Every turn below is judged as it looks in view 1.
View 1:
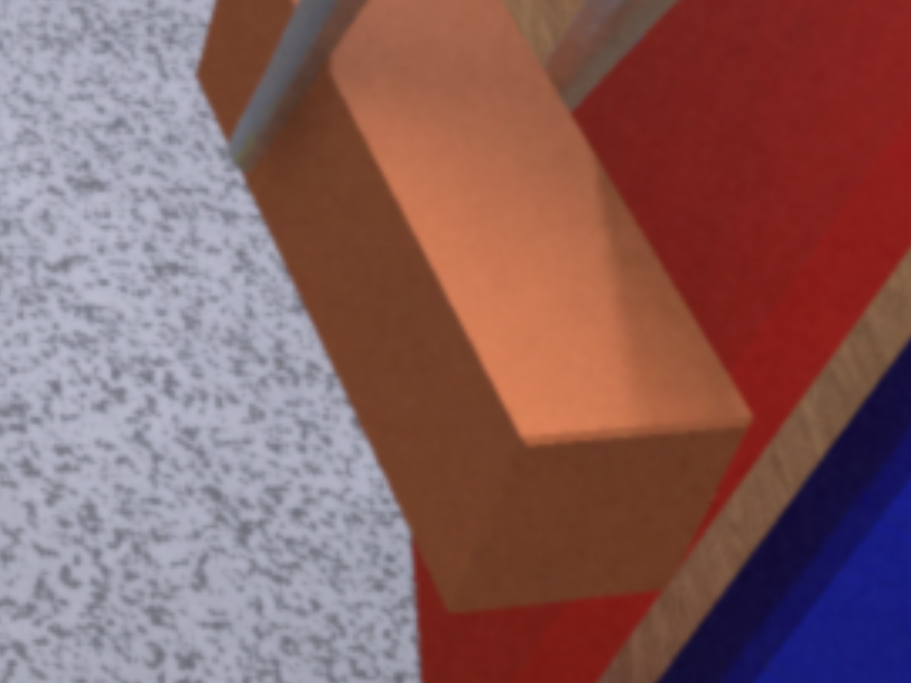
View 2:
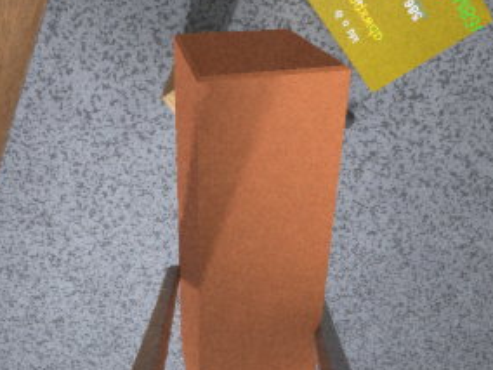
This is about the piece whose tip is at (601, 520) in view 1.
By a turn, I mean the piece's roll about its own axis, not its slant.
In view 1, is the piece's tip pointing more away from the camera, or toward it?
toward
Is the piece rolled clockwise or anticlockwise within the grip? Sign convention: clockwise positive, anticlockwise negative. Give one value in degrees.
-17
